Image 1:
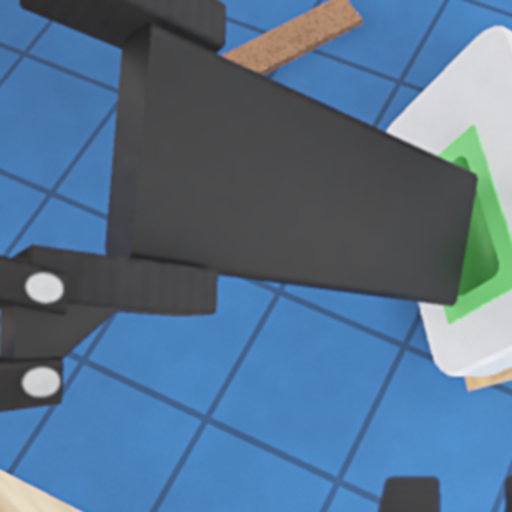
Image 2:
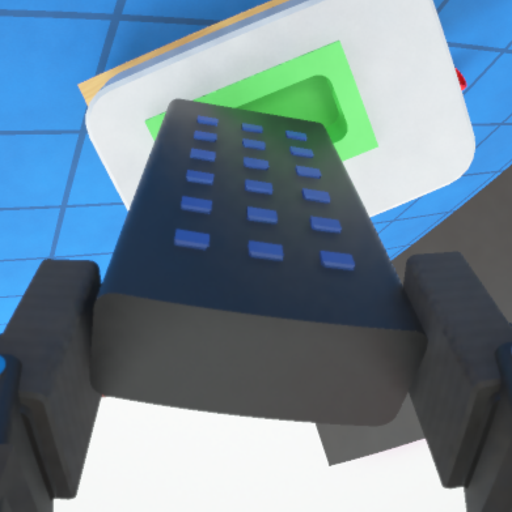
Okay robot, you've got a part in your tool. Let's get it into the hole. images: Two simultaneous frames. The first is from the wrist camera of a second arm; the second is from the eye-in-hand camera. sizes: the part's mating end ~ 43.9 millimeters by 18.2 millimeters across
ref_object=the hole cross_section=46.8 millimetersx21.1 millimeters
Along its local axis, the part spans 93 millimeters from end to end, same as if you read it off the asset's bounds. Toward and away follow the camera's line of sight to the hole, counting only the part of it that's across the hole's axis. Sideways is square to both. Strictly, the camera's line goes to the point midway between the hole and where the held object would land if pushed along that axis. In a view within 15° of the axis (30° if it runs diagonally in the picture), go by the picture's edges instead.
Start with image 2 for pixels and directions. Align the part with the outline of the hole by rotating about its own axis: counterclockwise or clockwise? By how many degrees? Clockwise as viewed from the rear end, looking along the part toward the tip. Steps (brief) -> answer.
Across its tip, its midline runs from [164, 128] to [320, 154]
Matched to the hole, that would run from [171, 170] to [317, 111]
So it's rolled about 33° clockwise
Final answer: Counterclockwise, 33°
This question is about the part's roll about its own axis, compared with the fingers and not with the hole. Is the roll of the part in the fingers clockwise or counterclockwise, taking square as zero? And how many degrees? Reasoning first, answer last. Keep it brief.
Across its tip, its midline runs from [164, 128] to [320, 154]
Square in the fingers, that would run from [164, 142] to [322, 140]
So it's rolled about 11° clockwise
Final answer: Clockwise, 11°
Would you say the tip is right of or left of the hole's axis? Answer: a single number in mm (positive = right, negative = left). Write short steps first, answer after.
Tip at [243, 141], hole at [263, 134]
Gap along the axis ≈ 6.2 mm
Pushed straight in, it lands at [243, 134]
Its miss has a component of 20.6 px left
Scale that way ≈ 3.5 px/mm
Offset = 20.6 / 3.5 = 5.9 mm
Final answer: -5.9
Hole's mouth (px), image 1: [460, 225]
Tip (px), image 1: [447, 239]
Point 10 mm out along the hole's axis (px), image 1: [440, 219]
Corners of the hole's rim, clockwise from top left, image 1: [423, 185], [464, 151], [502, 272], [456, 300]
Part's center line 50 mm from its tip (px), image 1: [318, 202]
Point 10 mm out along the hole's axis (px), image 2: [265, 146]
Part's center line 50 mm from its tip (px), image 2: [248, 223]
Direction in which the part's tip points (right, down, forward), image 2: [-0.01, -0.29, 0.96]
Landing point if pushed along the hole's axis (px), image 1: [459, 242]
